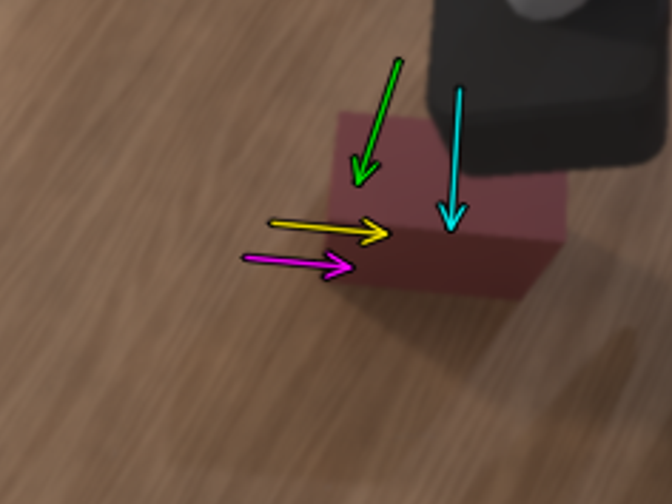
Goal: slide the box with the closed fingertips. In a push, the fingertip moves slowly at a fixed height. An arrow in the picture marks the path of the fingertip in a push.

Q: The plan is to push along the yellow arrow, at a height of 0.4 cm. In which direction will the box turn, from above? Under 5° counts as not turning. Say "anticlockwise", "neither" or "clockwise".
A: neither
